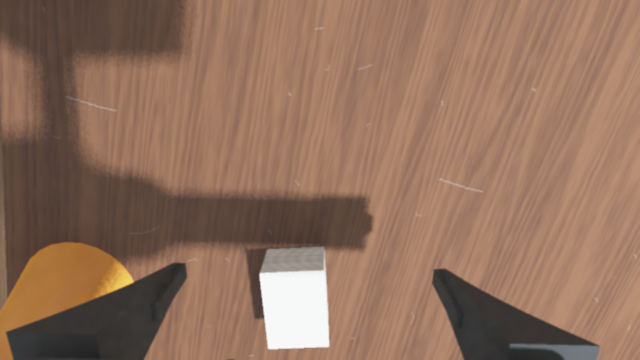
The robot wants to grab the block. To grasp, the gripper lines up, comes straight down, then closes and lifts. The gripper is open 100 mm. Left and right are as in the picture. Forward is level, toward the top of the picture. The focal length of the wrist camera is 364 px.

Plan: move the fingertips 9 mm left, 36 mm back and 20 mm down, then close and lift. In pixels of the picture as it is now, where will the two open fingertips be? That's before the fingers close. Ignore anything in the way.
(190, 312) and (395, 317)

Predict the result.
The fingers miss it, and close on air.

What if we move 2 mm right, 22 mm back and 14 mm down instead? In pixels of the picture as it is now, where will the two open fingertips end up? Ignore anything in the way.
(208, 296) and (424, 301)

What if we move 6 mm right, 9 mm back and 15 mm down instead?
(214, 270) and (434, 275)
